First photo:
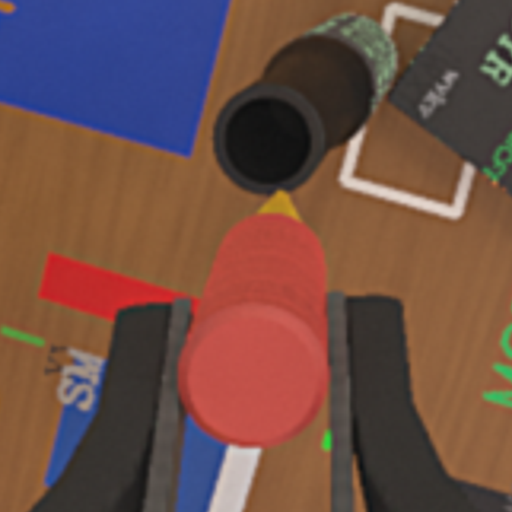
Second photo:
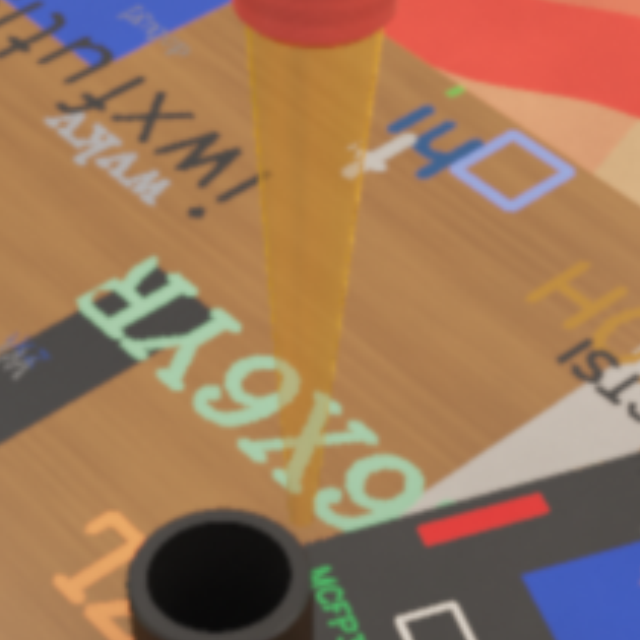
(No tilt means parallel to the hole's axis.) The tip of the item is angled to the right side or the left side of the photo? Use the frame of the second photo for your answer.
It is angled to the left side.

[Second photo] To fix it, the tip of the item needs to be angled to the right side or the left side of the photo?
It needs to be angled to the right side.

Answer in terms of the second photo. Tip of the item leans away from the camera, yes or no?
No

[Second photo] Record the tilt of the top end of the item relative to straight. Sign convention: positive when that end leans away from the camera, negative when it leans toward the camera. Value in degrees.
6°

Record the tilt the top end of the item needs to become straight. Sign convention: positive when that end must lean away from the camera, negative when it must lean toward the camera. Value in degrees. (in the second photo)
-6°

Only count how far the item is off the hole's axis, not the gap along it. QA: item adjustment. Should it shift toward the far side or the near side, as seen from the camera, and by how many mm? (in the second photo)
Far side, 1.8 mm

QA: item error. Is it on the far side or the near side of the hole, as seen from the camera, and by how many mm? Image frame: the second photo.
Near side, 1.8 mm

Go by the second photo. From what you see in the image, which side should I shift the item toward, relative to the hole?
The left

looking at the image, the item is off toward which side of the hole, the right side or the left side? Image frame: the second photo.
the right side

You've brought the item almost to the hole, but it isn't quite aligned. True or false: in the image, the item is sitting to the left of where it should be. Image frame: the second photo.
False
